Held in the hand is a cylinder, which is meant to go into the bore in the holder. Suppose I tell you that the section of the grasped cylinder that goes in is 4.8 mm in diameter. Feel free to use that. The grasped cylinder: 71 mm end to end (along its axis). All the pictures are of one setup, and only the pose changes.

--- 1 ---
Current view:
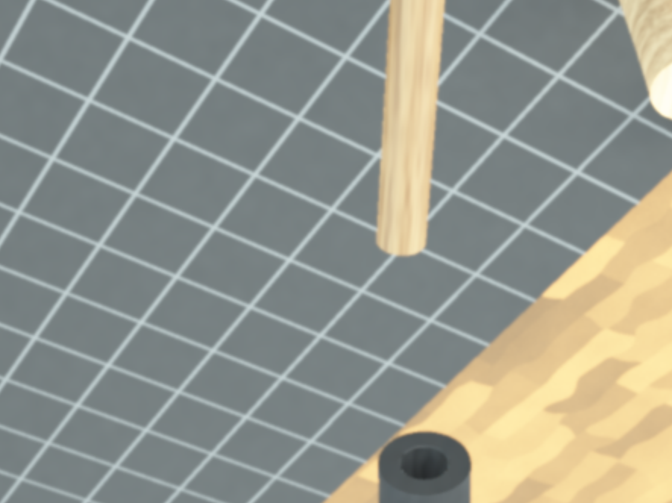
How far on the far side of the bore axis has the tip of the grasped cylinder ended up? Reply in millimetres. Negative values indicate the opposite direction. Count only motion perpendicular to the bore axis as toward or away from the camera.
-0.2

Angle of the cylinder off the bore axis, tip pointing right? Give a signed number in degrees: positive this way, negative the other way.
-4

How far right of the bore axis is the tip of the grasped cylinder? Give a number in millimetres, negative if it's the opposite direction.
-2.3

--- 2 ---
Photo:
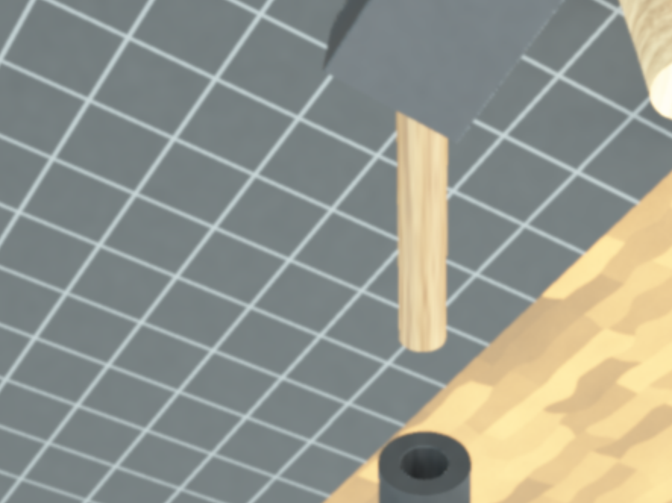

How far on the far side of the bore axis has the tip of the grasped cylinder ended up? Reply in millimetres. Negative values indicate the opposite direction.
1.3

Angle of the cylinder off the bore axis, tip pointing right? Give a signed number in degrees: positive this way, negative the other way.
0

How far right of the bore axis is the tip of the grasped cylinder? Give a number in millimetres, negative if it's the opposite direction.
-0.2

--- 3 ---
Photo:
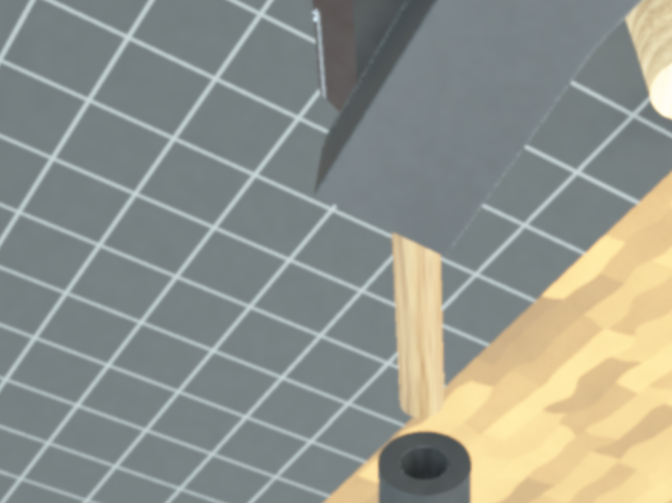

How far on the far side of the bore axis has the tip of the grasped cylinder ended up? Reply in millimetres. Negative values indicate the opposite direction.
4.0

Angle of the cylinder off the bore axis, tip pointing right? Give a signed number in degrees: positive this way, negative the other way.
1

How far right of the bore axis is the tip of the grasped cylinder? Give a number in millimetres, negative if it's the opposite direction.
-0.3
